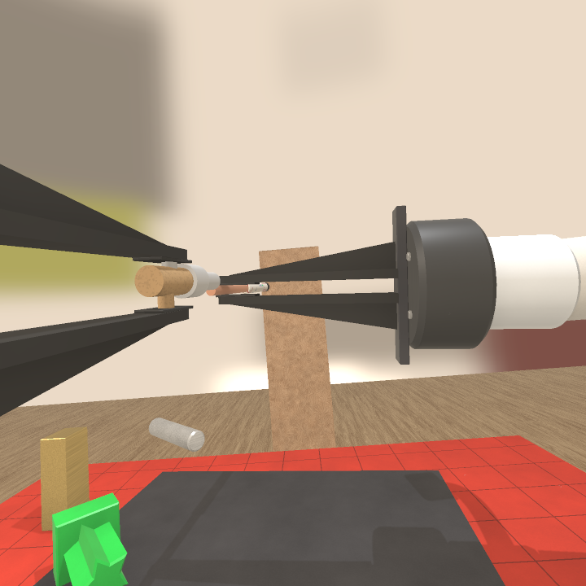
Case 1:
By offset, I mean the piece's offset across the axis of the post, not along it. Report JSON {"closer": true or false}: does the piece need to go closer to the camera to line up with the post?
{"closer": false}
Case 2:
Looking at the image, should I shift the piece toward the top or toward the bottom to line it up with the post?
Shift it toward the bottom of the image.
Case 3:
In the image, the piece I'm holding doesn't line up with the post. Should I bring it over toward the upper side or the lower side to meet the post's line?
lower
